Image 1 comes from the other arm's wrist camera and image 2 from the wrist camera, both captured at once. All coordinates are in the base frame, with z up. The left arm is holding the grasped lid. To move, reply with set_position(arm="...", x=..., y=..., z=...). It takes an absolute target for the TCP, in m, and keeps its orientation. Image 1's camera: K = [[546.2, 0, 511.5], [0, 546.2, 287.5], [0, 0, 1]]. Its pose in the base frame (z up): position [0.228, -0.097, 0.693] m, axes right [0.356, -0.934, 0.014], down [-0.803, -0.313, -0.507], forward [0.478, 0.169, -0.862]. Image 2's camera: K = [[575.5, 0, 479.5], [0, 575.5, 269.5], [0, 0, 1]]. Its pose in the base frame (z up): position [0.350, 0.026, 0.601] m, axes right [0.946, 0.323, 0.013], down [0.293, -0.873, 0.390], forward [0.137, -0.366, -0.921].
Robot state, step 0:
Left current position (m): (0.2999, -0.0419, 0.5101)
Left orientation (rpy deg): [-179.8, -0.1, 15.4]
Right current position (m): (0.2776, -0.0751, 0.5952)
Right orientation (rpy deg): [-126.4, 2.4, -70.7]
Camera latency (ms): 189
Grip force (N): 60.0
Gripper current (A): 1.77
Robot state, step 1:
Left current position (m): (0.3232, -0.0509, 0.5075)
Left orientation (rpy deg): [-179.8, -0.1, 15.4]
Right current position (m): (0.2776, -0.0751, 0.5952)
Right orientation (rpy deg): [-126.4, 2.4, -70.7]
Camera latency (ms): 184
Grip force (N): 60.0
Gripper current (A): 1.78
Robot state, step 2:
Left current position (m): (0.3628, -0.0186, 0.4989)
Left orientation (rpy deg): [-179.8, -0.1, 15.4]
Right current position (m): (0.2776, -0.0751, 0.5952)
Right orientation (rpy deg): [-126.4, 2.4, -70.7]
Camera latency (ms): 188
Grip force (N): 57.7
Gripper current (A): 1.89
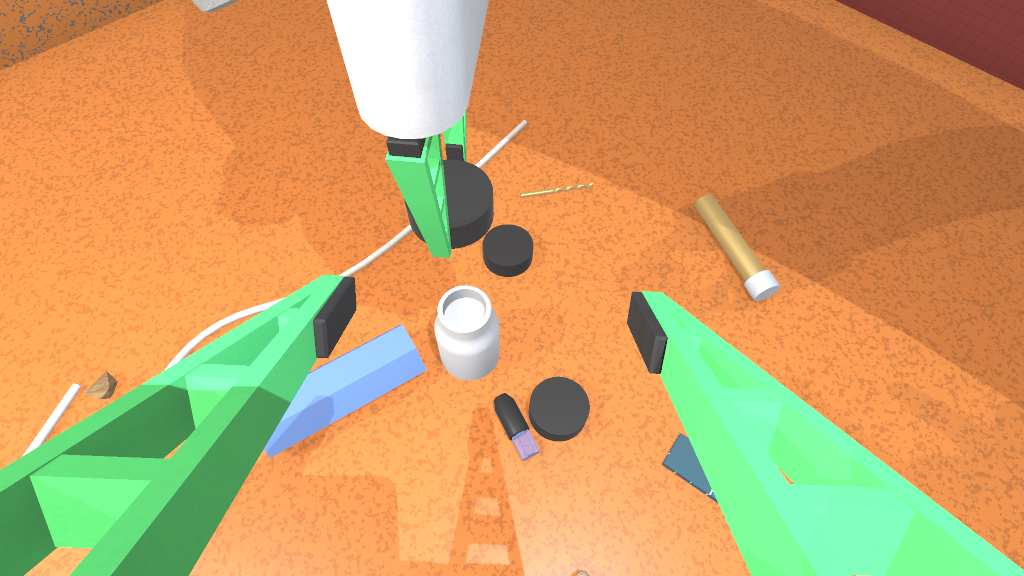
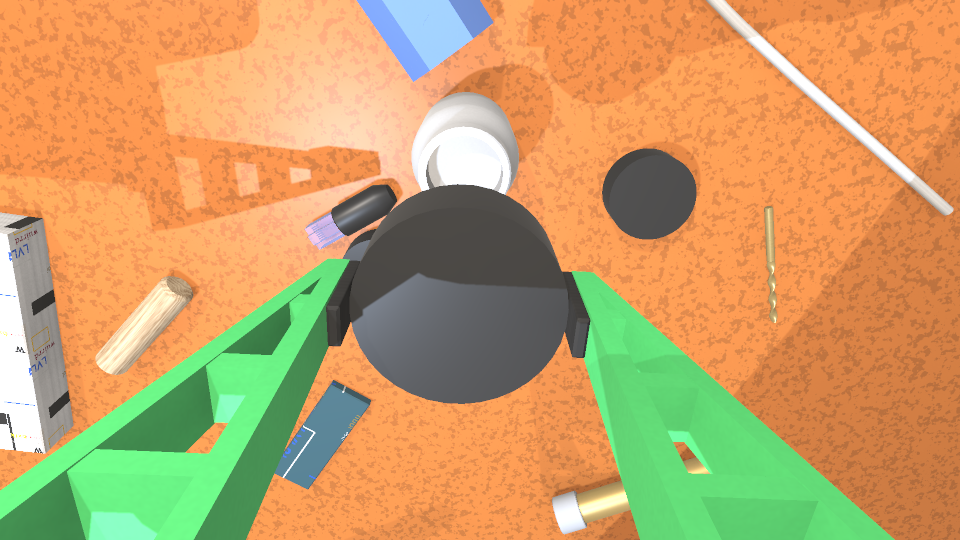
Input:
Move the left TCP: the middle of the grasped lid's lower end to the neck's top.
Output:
set_position(arm="left", x=0.3627, y=-0.0192, z=0.4105)
